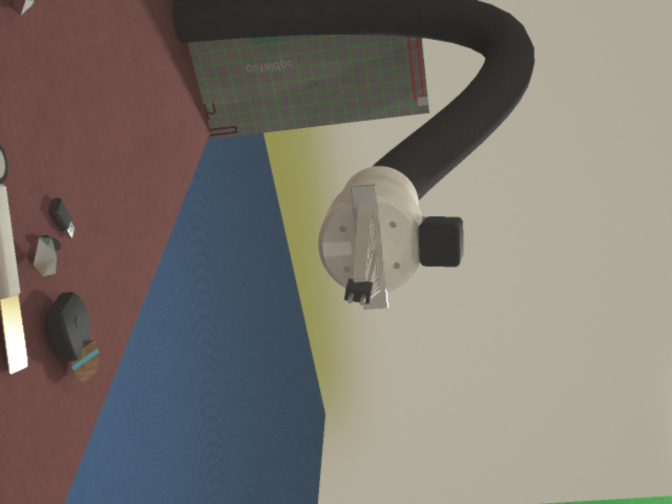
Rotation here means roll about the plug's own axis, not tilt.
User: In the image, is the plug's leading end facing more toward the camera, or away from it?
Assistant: toward

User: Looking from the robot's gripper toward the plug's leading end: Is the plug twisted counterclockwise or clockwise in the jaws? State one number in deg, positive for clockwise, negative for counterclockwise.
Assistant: -14

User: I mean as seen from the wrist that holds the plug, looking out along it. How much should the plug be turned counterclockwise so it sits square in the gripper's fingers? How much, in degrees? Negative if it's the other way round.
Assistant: -14
